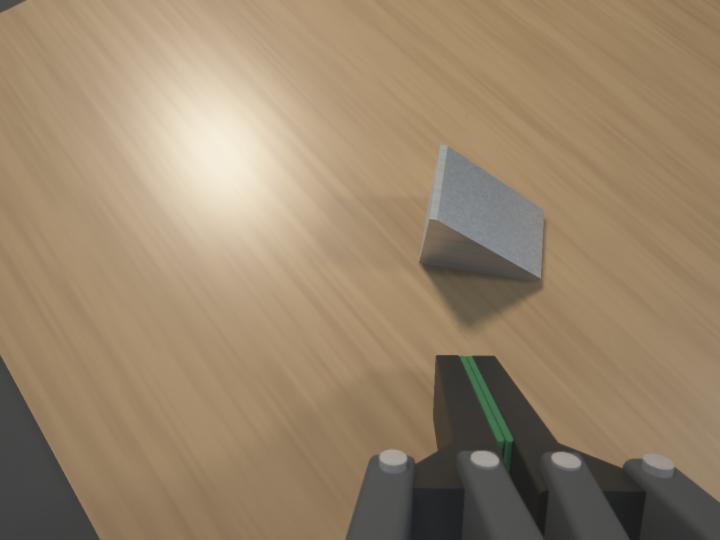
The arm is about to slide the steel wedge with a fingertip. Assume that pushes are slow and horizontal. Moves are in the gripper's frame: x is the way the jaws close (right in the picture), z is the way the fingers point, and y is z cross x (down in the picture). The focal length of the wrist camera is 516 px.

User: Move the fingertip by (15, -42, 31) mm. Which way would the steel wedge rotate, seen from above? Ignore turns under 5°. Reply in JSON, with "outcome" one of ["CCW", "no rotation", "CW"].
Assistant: {"outcome": "CCW"}
